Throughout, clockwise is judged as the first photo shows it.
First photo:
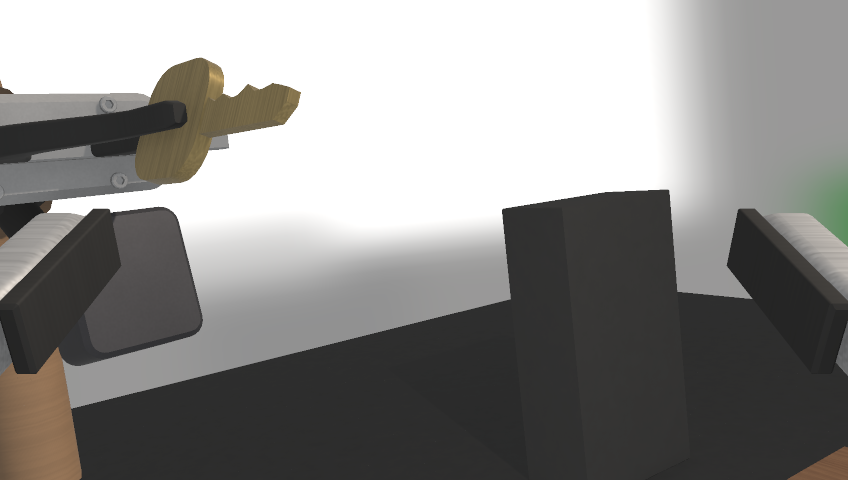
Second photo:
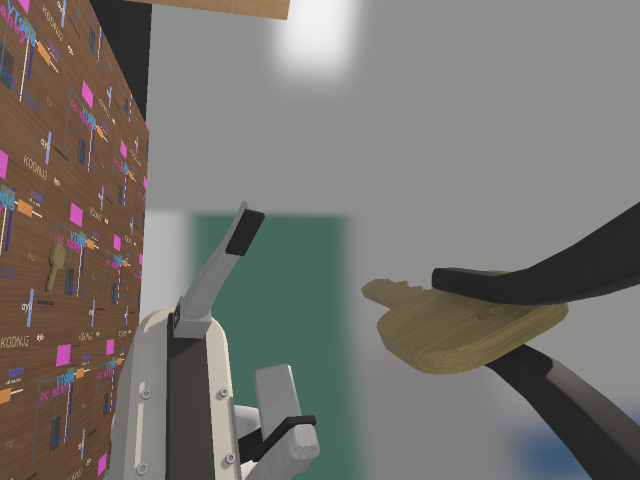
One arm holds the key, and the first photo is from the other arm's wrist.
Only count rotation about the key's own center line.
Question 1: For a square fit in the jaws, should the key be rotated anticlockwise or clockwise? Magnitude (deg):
anticlockwise, 23°

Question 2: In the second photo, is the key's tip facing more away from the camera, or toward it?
away
